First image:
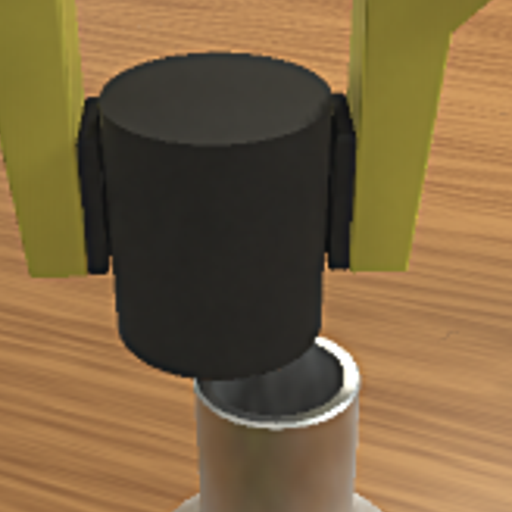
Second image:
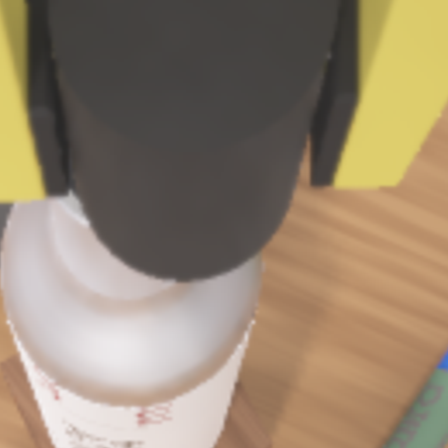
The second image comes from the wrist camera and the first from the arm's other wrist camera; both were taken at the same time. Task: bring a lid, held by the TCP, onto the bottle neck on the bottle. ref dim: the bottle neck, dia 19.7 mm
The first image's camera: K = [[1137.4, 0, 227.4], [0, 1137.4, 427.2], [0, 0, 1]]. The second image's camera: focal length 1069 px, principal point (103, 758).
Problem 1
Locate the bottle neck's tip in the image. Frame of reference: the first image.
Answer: (276, 374)
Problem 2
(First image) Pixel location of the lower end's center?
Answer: (219, 322)
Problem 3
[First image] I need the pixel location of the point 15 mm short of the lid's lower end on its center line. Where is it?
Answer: (217, 208)
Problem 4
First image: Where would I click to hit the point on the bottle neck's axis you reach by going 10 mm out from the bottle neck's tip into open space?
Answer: (276, 302)
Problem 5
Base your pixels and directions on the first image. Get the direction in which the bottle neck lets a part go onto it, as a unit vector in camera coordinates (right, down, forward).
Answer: [0.03, 0.78, 0.62]
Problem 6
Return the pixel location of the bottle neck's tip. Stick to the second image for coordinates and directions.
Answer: (126, 145)
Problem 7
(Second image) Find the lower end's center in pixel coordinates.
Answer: (186, 170)
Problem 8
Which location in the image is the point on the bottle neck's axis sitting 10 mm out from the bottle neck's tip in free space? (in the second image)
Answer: (124, 95)
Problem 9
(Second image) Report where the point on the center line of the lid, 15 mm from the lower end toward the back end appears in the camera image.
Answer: (189, 92)
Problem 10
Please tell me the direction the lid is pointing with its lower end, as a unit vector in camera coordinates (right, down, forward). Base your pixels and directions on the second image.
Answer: [0.06, -0.05, 1.00]
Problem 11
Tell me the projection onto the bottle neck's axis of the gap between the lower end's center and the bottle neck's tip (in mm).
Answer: 4.3
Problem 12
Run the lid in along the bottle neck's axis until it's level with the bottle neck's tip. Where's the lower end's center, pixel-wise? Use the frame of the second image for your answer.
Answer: (184, 188)
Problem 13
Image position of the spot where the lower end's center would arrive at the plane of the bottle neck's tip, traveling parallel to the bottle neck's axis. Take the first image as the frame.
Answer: (220, 351)
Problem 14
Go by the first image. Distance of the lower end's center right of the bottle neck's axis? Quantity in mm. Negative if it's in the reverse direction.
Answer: -6.6
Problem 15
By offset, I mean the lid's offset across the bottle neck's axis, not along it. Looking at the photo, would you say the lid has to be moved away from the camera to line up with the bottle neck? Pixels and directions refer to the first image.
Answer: No
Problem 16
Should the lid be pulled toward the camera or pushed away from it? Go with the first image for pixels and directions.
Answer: pulled
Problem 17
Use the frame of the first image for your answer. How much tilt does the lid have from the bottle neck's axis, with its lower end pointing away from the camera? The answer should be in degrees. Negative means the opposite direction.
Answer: 0
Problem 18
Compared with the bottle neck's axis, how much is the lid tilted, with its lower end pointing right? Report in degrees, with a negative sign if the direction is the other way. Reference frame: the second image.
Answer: 1
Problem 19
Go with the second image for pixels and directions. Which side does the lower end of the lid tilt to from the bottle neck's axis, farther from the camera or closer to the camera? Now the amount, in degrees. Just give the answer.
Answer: 0°
